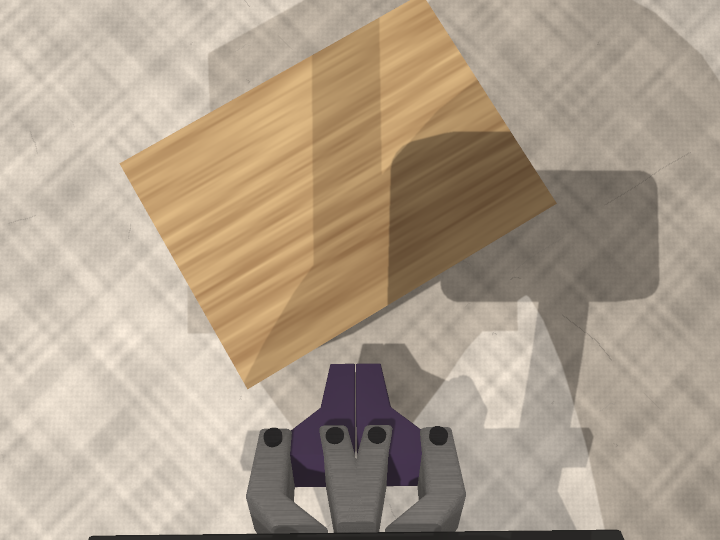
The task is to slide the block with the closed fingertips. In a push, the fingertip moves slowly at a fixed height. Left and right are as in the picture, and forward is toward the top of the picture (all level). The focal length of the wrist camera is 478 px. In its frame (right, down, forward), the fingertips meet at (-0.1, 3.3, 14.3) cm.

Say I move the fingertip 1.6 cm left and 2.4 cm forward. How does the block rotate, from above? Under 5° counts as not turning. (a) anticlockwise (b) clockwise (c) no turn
b

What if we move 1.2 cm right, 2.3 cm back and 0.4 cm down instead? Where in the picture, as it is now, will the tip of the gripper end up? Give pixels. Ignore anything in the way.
(395, 456)
